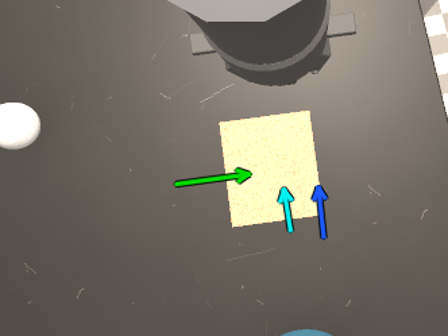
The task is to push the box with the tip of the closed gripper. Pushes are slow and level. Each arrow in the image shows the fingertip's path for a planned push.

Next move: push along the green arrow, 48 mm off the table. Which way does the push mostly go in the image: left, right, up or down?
right

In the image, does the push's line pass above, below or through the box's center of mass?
Through it

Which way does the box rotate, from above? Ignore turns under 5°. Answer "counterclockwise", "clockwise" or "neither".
neither
